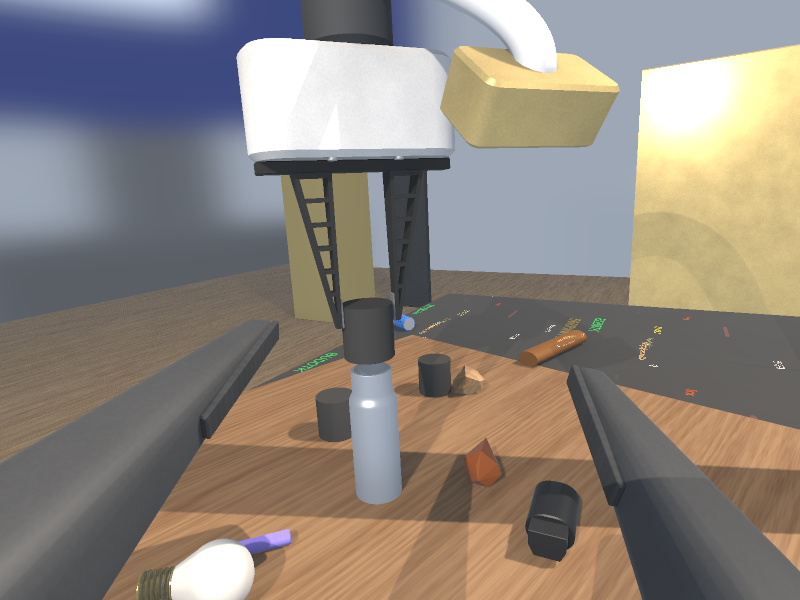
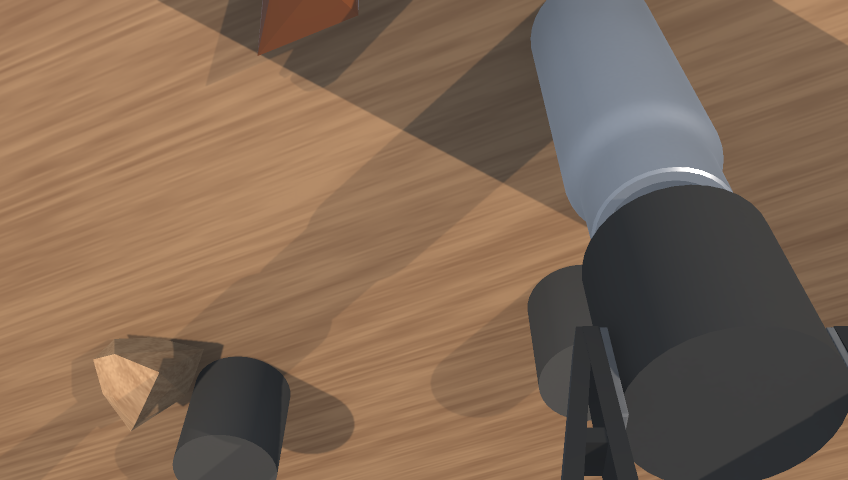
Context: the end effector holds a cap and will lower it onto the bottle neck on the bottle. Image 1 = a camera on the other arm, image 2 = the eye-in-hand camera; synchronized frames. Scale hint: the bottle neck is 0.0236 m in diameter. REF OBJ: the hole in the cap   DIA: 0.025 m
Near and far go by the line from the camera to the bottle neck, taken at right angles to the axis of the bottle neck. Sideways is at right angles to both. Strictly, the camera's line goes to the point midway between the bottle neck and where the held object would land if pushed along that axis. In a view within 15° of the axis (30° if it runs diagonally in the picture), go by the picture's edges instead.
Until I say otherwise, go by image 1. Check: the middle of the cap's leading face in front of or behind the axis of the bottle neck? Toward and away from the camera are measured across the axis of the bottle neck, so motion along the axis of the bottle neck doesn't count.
Behind
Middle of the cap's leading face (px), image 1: (369, 355)
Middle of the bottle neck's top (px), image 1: (370, 368)
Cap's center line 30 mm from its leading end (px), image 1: (366, 304)
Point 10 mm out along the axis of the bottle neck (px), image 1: (369, 351)
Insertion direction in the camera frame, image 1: [0.05, 0.97, 0.22]
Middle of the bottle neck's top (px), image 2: (666, 231)
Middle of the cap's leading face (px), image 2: (675, 263)
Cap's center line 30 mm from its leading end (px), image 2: (730, 408)
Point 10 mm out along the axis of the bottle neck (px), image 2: (680, 270)
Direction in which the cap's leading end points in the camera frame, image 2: [0.00, -0.58, 0.81]
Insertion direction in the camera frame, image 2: [0.00, -0.58, 0.81]
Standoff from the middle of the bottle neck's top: 7 mm
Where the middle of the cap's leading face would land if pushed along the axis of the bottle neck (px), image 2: (665, 235)
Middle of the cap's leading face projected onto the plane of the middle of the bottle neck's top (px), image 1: (370, 368)
